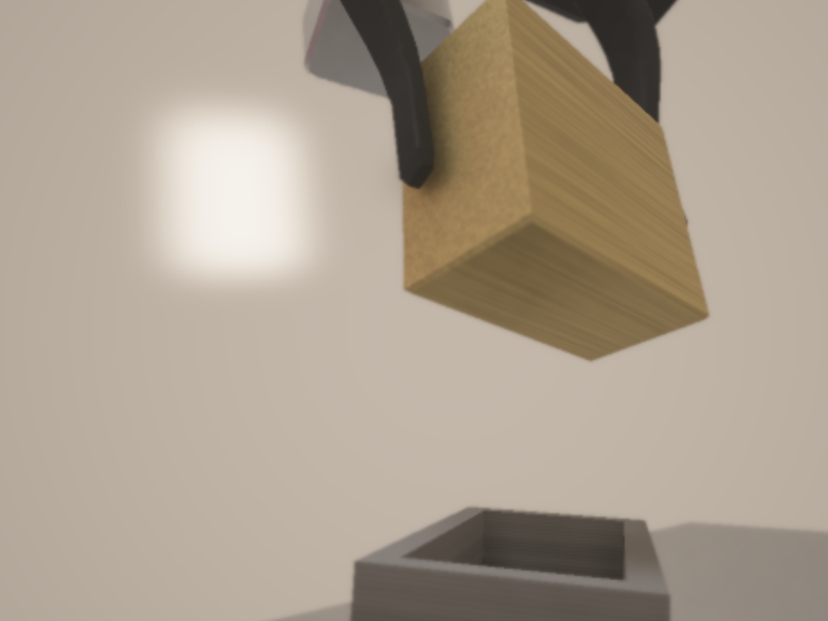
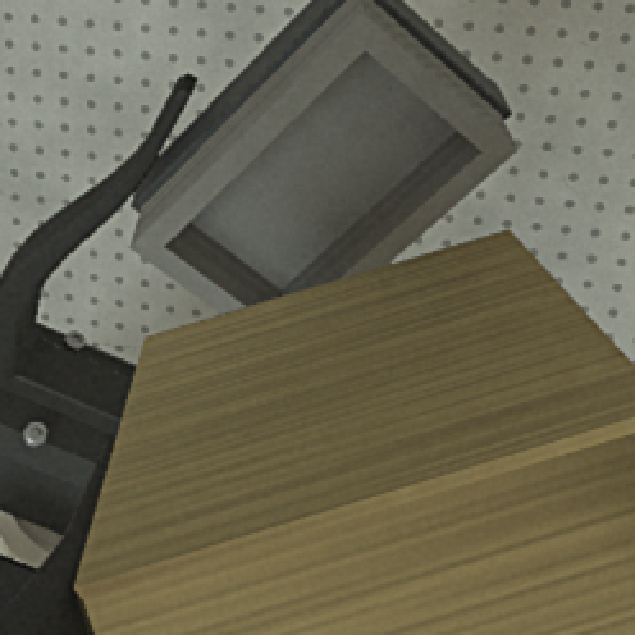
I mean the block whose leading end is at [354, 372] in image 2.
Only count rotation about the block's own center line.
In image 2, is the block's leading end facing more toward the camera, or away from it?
Away
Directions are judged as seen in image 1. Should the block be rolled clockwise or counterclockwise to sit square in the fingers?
Counterclockwise
